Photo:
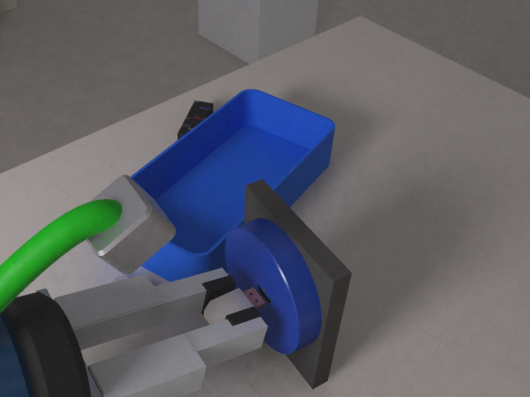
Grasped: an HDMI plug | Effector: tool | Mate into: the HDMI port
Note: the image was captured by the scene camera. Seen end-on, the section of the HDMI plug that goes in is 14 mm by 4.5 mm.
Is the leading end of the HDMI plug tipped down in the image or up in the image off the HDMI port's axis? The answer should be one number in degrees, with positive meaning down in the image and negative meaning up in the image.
0

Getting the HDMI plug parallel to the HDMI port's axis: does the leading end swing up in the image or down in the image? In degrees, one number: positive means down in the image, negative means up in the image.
0

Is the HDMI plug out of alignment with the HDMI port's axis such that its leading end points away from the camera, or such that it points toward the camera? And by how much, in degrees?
0°
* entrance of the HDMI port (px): [264, 294]
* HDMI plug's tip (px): [259, 296]
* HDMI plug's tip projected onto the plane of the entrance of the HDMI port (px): [264, 294]
